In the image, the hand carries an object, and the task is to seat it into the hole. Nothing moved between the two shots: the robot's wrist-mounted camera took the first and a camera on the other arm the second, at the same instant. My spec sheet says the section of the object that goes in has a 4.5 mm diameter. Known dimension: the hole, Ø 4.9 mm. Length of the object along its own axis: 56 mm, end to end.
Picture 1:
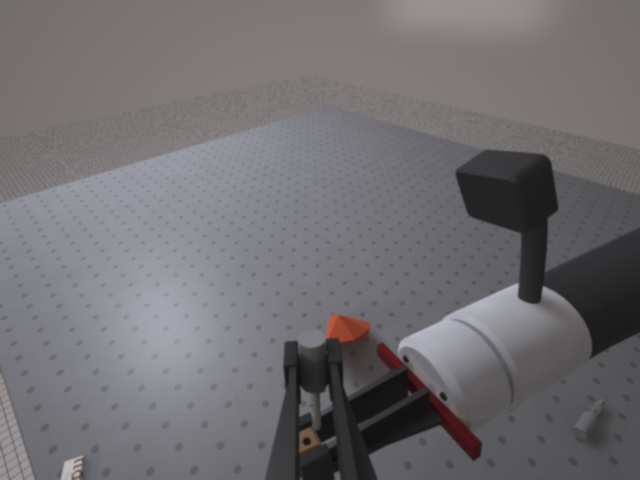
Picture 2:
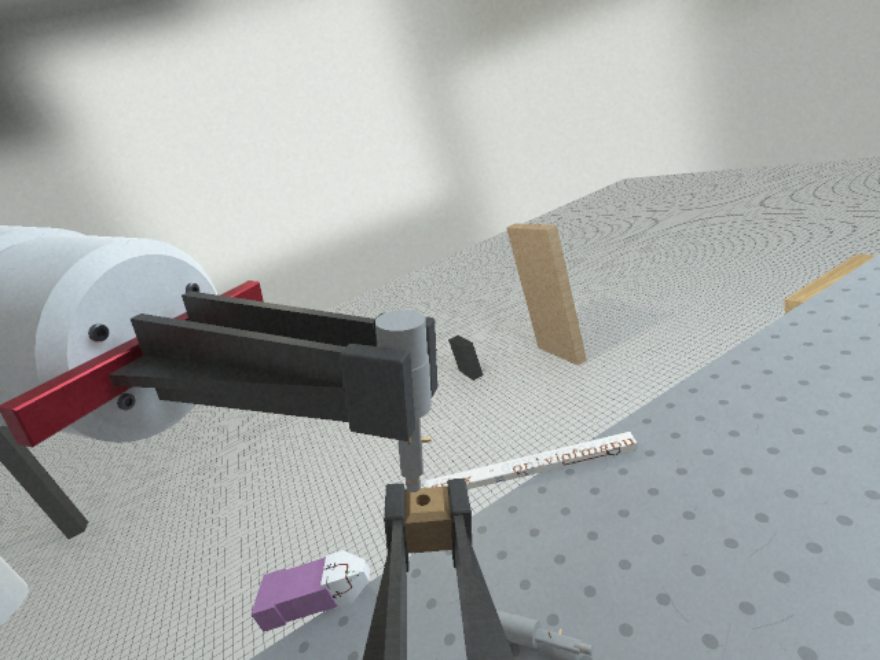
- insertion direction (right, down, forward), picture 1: [0.04, 0.93, 0.37]
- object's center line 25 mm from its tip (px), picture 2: (408,421)
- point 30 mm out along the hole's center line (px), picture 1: (303,399)
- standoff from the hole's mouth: 11.2 mm
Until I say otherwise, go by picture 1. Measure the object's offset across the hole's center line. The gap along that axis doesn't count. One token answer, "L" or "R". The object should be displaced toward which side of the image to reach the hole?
L
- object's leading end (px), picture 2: (413,487)
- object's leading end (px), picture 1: (316,426)
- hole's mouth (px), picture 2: (422,500)
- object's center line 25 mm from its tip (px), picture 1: (314,390)
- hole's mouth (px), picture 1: (306,441)
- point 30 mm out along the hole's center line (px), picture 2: (417,426)
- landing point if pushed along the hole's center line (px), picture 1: (317,441)
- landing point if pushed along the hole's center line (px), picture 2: (415,513)
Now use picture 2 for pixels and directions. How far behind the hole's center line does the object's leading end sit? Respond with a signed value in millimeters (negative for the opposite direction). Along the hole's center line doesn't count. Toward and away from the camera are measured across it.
-5.3
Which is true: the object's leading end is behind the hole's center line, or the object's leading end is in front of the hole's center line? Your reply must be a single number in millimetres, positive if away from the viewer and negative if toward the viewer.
-5.3
